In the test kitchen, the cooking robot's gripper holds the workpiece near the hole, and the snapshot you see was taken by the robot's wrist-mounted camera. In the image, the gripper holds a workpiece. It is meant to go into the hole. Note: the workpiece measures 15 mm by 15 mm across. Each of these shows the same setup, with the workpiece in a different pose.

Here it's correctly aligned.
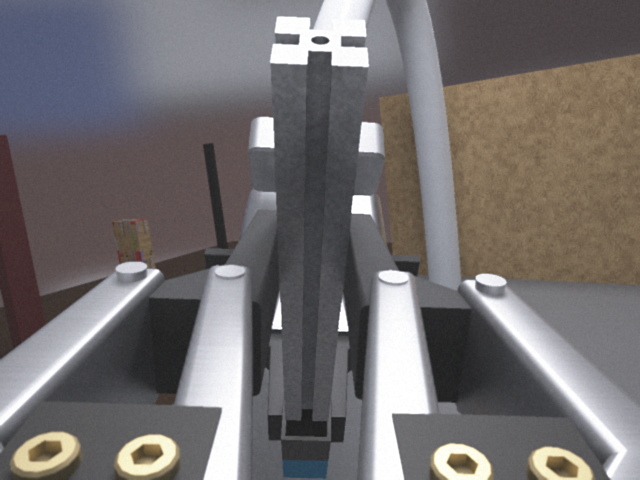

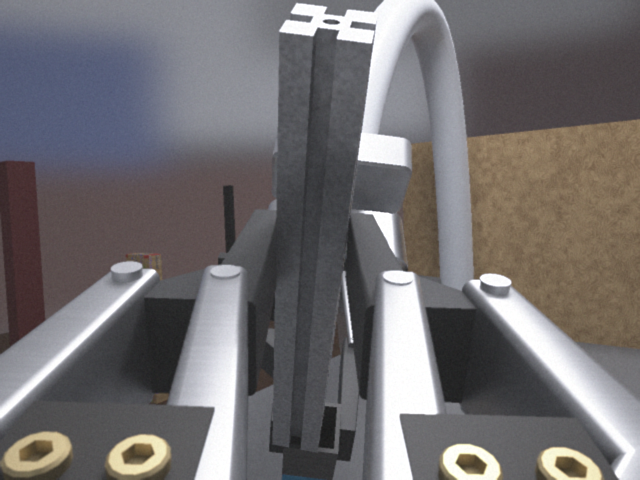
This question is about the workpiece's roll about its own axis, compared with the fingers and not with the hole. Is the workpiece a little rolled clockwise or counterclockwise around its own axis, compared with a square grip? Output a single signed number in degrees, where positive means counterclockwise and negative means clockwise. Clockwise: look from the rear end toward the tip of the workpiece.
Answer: -8
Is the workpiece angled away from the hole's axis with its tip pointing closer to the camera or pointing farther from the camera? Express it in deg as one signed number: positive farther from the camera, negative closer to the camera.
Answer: -2
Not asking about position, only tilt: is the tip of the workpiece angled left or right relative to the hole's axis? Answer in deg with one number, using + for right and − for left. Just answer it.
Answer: 0
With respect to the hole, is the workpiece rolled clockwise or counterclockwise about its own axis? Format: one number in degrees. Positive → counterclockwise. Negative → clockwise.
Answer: -4
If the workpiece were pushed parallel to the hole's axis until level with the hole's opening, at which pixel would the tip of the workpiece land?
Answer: (298, 428)
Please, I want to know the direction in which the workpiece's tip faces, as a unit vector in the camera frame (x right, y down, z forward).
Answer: [-0.07, 0.75, 0.66]

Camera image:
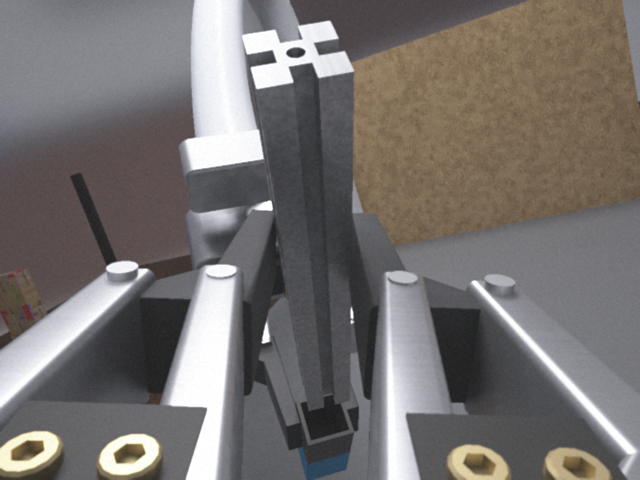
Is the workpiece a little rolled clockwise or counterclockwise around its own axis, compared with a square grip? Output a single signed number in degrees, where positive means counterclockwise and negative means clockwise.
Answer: 15
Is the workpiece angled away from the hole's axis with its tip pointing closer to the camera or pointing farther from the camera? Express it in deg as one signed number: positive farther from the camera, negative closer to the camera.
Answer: 4
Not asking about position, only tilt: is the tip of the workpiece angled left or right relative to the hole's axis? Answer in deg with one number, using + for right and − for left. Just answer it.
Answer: 4
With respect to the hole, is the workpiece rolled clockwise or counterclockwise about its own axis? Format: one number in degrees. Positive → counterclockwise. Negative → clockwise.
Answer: -3
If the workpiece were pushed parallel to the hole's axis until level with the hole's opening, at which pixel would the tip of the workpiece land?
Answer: (322, 409)
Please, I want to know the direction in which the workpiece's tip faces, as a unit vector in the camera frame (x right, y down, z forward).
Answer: [0.04, 0.61, 0.79]

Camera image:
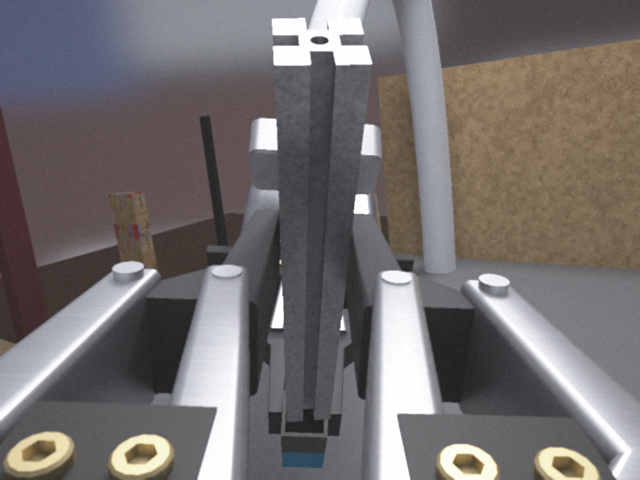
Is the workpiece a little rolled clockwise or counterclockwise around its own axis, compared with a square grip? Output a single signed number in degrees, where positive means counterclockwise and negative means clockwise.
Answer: 6
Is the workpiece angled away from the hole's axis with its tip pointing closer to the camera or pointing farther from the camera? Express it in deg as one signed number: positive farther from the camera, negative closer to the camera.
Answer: -3
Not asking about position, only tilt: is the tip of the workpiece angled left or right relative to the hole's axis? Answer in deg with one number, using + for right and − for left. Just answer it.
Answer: 1
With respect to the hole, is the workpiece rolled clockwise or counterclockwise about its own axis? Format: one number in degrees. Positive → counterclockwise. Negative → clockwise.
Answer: 6
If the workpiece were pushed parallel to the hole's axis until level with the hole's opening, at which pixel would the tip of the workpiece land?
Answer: (305, 425)
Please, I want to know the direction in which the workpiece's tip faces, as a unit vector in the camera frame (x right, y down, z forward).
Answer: [-0.03, 0.66, 0.75]
